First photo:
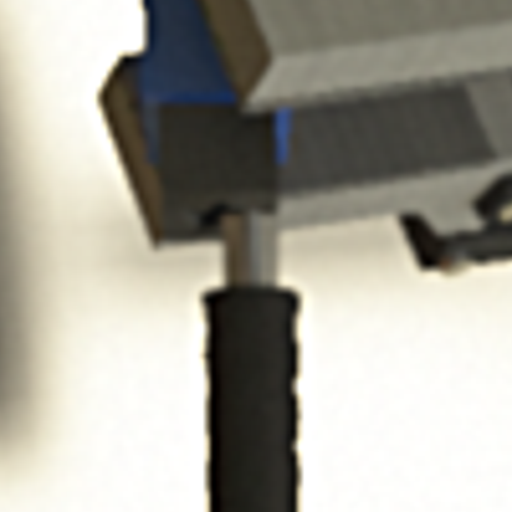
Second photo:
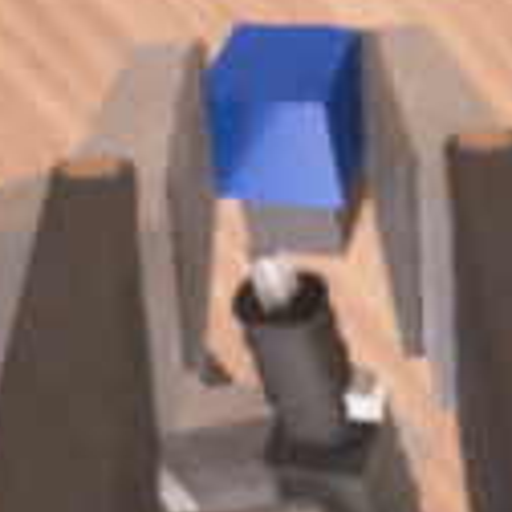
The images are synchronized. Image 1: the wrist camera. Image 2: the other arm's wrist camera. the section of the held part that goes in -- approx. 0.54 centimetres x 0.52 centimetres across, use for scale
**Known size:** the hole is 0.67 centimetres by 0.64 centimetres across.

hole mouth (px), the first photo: (219, 218)
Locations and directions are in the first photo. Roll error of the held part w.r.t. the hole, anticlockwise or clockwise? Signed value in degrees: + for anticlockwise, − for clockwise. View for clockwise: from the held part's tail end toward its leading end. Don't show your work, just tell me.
2
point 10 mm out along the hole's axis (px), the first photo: (223, 314)
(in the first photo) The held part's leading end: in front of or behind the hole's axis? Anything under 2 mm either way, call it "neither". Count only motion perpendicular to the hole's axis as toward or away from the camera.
in front
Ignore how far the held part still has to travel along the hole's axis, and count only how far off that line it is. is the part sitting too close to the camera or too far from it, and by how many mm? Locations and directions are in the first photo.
too close to the camera, 6 mm
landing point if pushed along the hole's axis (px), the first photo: (249, 191)
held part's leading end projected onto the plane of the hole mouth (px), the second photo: (257, 232)
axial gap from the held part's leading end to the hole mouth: 3 mm
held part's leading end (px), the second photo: (261, 249)
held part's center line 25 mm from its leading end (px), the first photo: (253, 477)
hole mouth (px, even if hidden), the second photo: (311, 220)
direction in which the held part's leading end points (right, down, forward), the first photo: [-0.01, -0.99, 0.10]
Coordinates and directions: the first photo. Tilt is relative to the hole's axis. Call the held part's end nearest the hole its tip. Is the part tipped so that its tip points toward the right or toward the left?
Its tip points toward the right.
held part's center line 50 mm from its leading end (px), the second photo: (351, 498)
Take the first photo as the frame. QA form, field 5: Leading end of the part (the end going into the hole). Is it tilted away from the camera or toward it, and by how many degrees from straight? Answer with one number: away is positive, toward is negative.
-4°
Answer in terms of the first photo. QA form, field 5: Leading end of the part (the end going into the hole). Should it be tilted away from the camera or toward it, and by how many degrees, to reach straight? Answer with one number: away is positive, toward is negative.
4°
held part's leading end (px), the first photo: (250, 218)
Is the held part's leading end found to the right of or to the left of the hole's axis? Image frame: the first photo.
right
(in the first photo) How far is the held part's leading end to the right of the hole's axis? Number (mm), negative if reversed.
3
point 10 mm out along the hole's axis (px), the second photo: (323, 279)
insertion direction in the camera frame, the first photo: [-0.04, -0.98, 0.17]
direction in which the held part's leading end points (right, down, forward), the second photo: [-0.23, -0.82, -0.53]
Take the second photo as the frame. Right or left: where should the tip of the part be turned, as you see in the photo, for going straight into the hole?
right
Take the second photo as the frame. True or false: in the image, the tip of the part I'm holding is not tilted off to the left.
False
